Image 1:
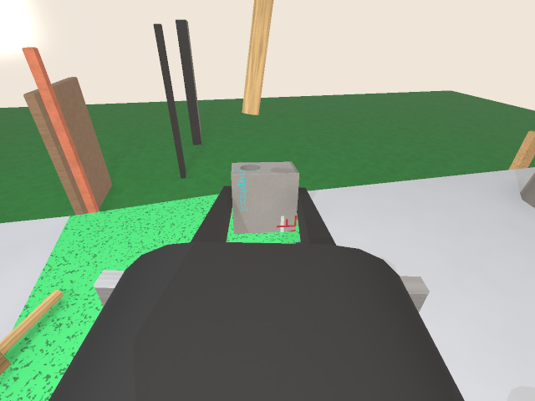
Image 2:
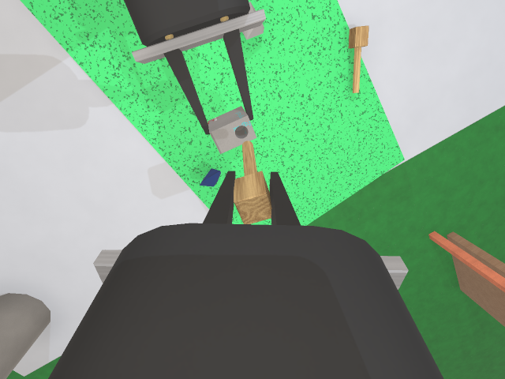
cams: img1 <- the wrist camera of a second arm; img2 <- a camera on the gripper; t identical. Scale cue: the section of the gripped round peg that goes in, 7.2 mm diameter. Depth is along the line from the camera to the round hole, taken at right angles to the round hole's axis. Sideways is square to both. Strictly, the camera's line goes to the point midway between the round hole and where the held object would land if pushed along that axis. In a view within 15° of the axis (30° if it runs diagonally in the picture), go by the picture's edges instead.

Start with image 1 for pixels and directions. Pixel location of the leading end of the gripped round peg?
(250, 113)
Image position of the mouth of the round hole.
(250, 167)
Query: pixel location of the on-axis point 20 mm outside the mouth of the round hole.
(249, 123)
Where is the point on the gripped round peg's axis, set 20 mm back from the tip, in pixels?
(256, 62)
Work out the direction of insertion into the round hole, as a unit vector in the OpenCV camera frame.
[-0.01, 0.91, 0.41]
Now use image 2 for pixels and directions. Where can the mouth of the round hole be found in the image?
(241, 132)
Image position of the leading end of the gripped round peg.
(247, 146)
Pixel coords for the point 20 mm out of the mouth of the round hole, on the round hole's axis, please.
(246, 141)
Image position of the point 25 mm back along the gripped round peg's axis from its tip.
(249, 164)
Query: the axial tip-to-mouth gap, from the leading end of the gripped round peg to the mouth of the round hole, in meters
0.0238
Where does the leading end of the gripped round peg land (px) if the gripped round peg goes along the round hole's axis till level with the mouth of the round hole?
(241, 134)
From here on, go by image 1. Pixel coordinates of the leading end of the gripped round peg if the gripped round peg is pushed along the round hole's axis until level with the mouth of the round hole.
(251, 166)
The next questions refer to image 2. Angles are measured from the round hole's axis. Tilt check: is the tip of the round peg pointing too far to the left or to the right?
right
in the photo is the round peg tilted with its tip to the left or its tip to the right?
right
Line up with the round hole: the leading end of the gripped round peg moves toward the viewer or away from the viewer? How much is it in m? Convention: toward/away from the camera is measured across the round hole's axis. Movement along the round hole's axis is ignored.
0.0015 m toward
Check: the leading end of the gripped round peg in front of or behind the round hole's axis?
Behind
